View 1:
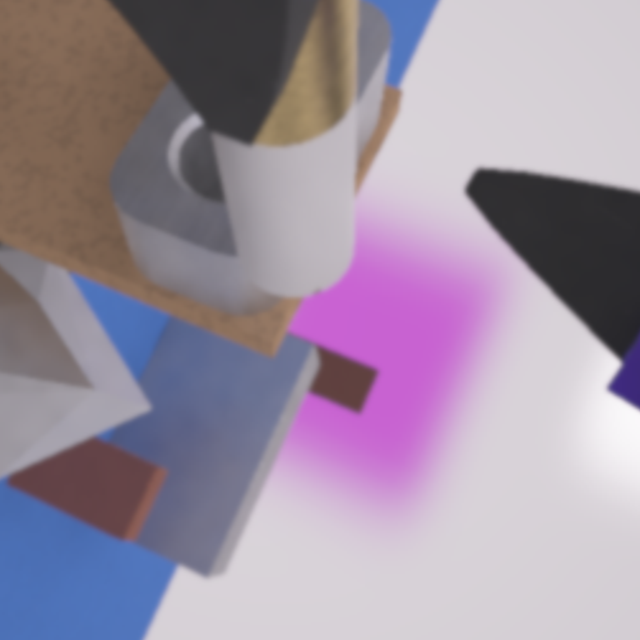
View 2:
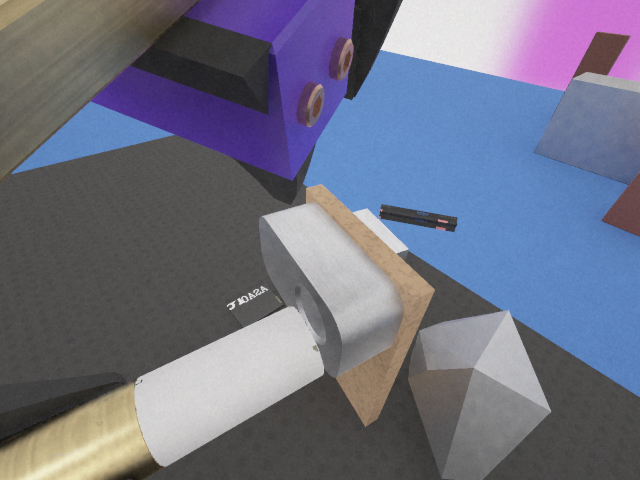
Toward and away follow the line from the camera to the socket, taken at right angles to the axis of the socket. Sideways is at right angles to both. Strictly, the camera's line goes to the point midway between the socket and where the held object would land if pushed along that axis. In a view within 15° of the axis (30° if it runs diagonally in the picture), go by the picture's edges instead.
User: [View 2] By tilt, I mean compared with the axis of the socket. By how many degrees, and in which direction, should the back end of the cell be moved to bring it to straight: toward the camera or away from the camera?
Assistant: 4°, toward the camera
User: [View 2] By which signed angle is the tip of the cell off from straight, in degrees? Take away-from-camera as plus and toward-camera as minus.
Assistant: -4°
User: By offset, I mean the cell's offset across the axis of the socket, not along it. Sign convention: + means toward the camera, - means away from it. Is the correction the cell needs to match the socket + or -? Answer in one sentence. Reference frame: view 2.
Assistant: The correction is -.
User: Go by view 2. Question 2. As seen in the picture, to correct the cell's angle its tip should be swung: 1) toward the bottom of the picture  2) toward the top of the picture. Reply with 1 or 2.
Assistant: 1
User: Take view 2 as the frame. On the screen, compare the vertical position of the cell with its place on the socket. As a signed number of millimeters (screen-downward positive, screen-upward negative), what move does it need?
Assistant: -6 mm
